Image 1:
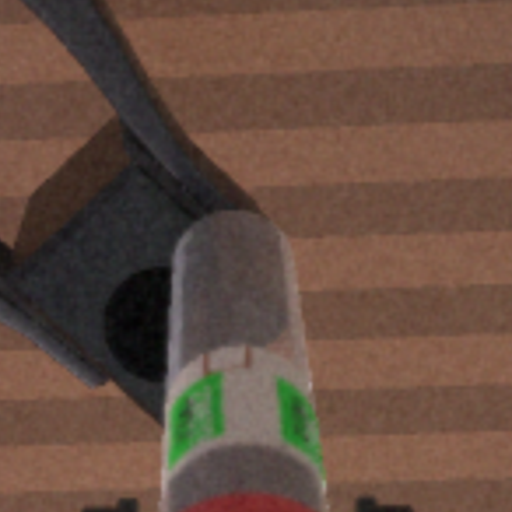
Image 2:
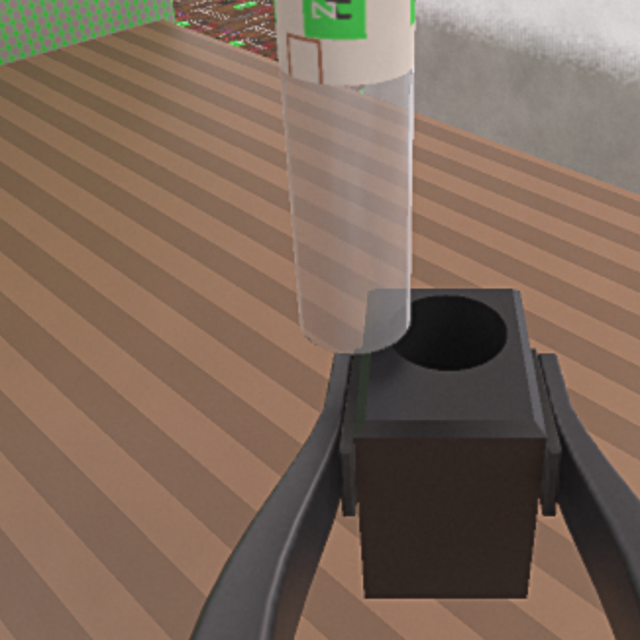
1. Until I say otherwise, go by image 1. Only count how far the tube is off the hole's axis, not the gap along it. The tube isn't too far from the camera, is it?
No, it isn't.
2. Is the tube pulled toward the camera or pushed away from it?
pulled
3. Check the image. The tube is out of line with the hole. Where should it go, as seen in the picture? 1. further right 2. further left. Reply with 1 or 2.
2
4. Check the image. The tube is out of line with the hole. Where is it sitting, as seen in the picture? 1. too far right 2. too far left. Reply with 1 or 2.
1
